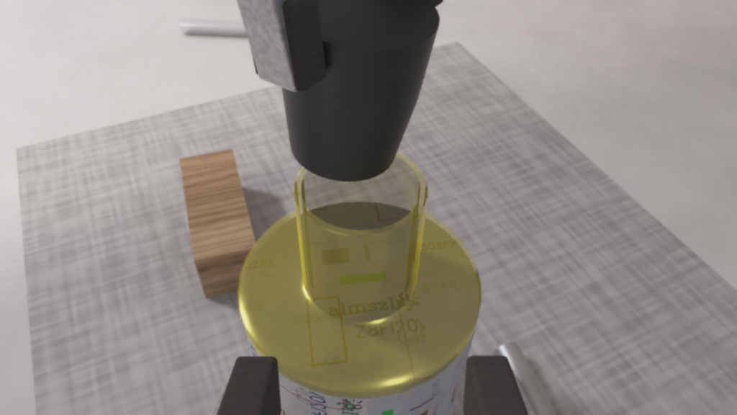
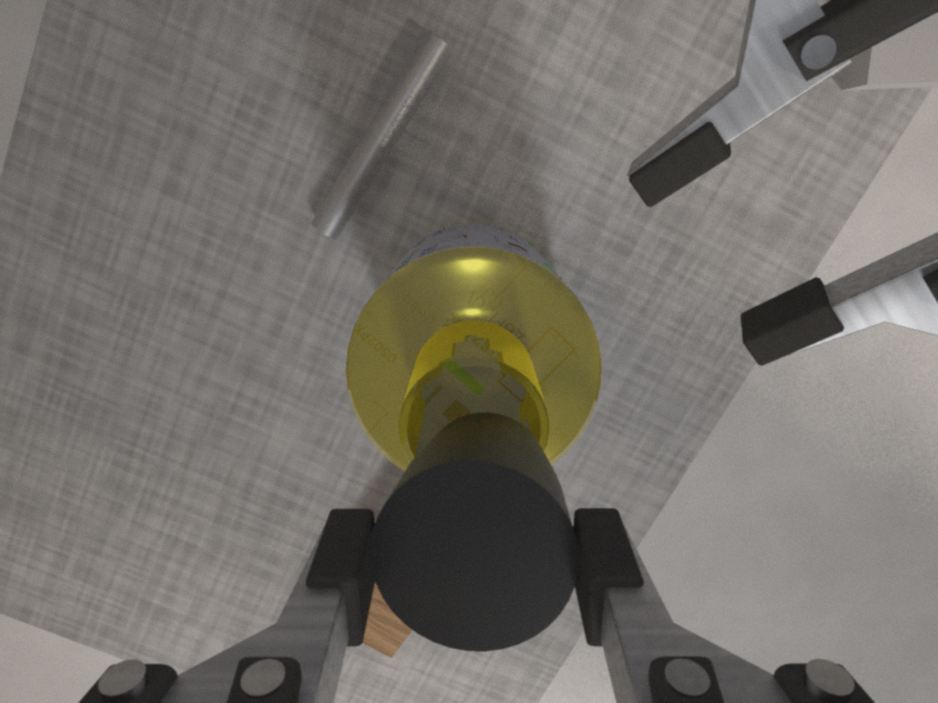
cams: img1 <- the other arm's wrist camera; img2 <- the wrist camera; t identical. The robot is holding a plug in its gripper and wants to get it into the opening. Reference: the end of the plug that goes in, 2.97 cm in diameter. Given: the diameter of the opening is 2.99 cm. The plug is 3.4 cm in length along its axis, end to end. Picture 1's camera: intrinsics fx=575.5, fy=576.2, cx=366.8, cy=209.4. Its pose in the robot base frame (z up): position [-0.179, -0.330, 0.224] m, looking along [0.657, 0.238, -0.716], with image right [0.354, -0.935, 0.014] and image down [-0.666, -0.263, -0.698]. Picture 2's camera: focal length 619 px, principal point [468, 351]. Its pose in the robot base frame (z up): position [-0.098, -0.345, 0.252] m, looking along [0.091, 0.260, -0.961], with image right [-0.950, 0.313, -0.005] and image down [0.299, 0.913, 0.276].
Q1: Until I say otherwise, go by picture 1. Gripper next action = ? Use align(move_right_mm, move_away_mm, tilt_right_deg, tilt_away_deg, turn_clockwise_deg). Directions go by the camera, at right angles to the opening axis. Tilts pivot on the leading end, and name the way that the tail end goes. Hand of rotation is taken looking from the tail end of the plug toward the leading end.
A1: align(4.2, -0.4, -6, -1, 0)
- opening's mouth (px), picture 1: [360, 186]
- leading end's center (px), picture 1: [343, 145]
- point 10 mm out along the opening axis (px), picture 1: [361, 155]
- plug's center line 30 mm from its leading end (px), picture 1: [357, 28]
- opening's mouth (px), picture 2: [473, 430]
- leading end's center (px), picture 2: [485, 470]
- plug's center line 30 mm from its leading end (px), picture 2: [475, 544]
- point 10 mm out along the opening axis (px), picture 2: [473, 449]
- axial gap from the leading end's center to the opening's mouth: 12.6 mm
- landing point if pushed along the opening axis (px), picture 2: [484, 444]
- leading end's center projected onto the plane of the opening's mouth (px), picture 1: [344, 185]
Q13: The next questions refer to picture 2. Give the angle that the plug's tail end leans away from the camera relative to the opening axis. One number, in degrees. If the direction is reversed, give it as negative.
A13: -5
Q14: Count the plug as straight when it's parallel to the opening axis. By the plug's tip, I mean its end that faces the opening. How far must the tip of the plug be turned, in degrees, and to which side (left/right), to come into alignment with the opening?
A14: 4 degrees, left
